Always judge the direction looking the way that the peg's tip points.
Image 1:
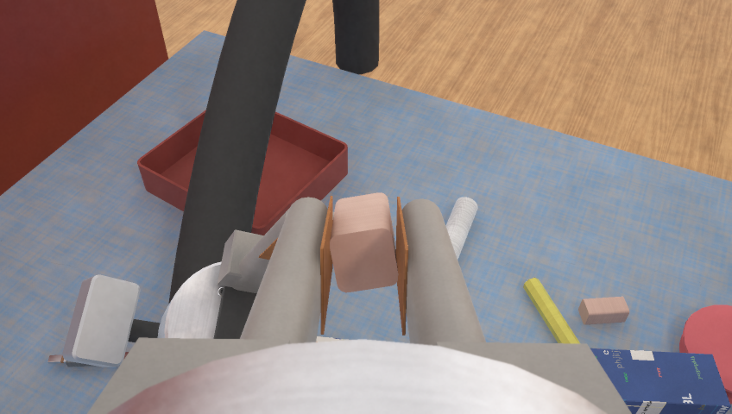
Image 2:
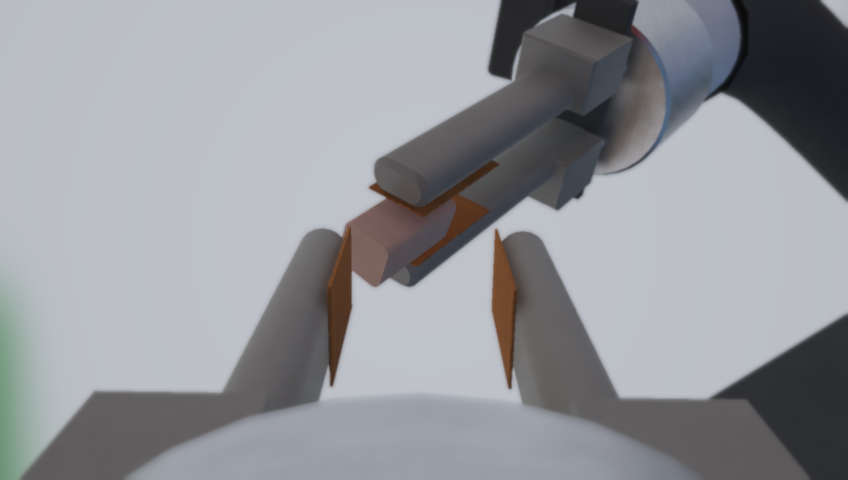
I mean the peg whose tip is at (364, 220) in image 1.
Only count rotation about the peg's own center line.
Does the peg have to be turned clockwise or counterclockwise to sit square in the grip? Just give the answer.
Clockwise
